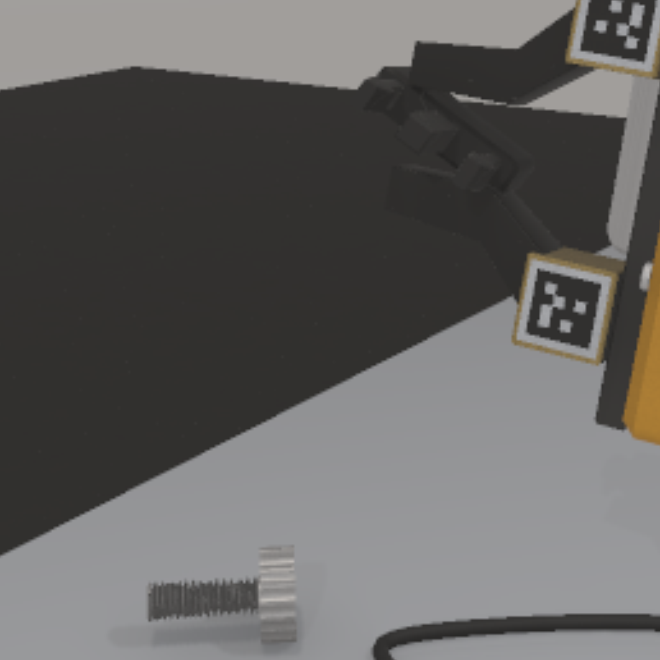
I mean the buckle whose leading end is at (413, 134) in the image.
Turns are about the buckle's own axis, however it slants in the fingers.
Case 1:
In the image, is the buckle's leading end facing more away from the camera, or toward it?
Toward

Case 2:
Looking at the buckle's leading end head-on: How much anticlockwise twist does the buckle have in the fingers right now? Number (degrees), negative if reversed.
-25

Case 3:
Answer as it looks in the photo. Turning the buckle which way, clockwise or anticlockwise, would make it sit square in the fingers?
Anticlockwise

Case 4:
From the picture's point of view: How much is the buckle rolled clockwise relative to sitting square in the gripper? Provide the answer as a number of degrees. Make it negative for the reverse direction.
25
